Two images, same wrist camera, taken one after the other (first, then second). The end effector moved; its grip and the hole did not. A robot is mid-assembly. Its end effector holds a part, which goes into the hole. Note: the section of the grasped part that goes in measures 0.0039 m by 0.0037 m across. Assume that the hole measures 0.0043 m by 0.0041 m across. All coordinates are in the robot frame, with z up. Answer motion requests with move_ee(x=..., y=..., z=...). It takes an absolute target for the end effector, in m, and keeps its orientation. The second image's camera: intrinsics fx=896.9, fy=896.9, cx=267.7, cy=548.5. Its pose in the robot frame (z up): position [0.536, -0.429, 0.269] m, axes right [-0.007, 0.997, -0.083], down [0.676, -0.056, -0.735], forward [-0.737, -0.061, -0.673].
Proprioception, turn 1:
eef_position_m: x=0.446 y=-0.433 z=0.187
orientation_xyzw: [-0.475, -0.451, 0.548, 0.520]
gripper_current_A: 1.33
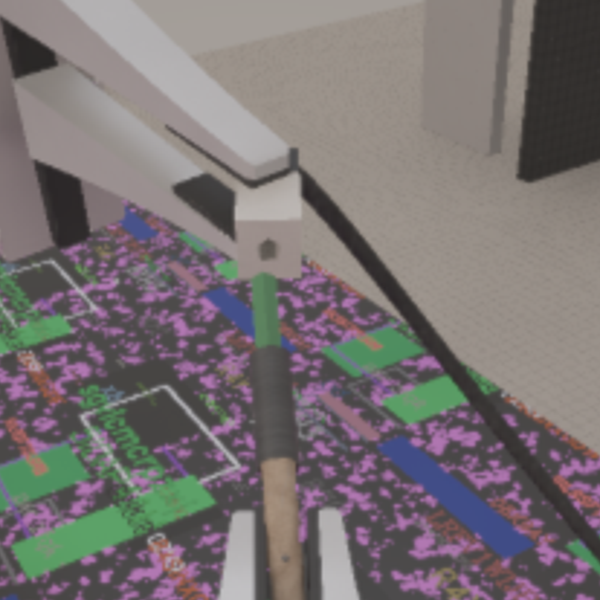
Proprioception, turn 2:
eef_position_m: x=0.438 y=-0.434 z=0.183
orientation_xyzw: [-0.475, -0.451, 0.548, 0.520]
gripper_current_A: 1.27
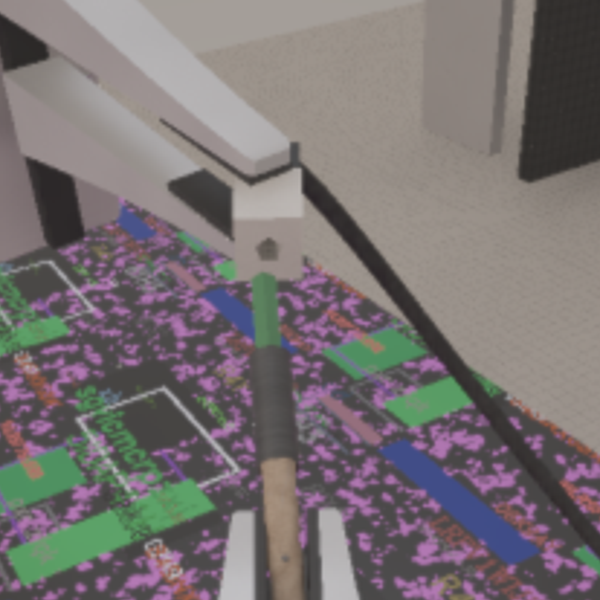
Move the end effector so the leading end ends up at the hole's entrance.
move_ee(x=0.433, y=-0.433, z=0.186)
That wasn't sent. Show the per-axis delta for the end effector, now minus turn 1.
x=-0.008 y=-0.001 z=-0.004
